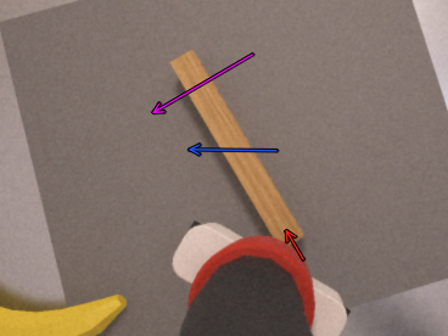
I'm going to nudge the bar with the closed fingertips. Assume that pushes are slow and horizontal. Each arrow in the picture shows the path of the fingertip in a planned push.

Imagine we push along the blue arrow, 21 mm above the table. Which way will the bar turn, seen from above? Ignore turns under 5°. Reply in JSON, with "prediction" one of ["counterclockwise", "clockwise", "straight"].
{"prediction": "clockwise"}
